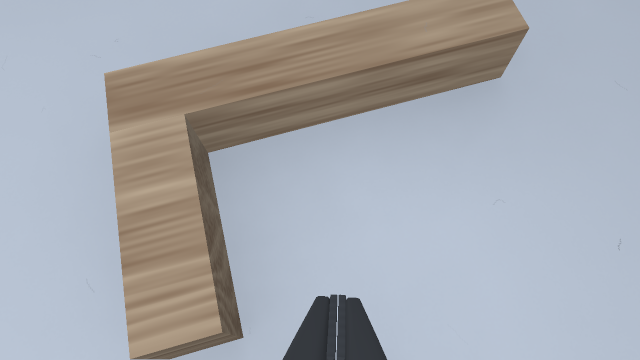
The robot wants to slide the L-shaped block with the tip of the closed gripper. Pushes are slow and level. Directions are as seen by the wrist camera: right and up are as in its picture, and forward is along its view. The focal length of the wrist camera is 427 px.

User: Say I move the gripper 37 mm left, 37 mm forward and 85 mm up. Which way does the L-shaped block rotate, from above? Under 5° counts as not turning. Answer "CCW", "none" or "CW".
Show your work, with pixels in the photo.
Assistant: The push goes from (337, 326) to (207, 1).
In the photo, it goes mostly up.
The center of mass is at (277, 122). Projected to the push's height, it's at (275, 111).
The push's line passes left of the center of mass.
Pushing up, left of the center of mass, turns it clockwise.
Answer: CW
